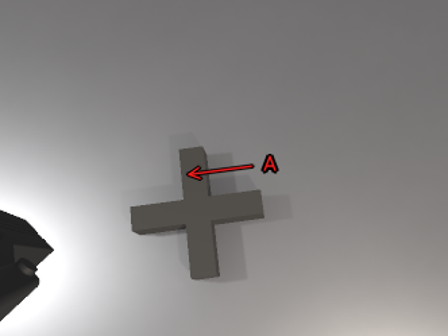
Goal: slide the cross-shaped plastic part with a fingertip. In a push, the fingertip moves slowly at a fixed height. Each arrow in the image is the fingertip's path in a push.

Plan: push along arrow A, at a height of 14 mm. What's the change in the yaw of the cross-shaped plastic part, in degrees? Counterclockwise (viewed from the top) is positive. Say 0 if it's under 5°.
25
